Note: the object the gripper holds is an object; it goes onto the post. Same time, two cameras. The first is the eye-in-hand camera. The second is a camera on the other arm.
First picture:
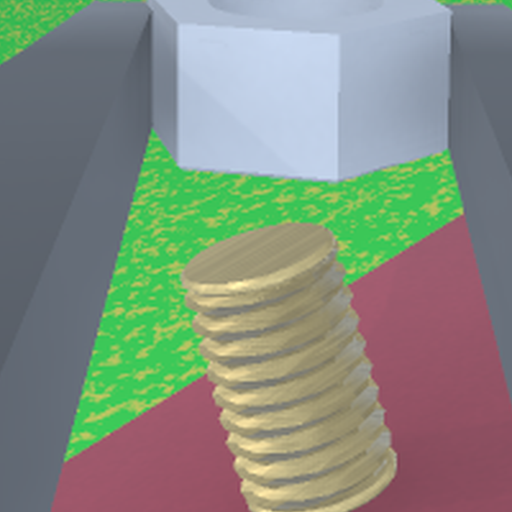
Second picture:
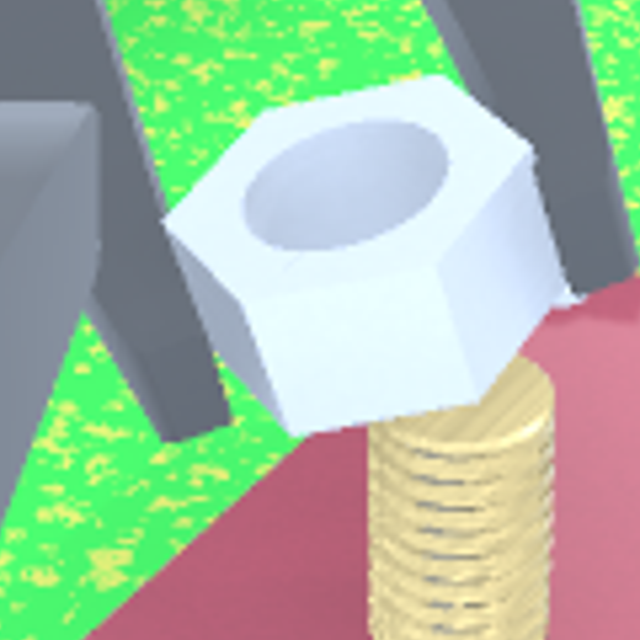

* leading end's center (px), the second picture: [391, 319]
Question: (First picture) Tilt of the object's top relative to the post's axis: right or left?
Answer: right
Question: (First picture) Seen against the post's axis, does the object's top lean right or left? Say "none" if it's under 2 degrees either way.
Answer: right
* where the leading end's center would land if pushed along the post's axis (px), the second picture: [391, 415]
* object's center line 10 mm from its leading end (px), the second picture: [346, 186]
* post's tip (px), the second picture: [461, 390]
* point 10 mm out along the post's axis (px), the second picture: [463, 254]
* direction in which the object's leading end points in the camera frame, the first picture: [-0.01, 0.97, 0.24]
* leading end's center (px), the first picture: [295, 139]
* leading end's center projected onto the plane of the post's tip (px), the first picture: [320, 229]
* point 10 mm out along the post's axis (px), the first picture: [218, 123]
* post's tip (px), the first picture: [255, 252]
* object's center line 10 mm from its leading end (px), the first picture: [296, 3]
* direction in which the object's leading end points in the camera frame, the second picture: [0.26, 0.79, 0.56]
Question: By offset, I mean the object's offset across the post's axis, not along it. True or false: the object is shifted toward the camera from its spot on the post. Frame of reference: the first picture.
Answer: False
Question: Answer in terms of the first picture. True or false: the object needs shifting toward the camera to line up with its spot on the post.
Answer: True
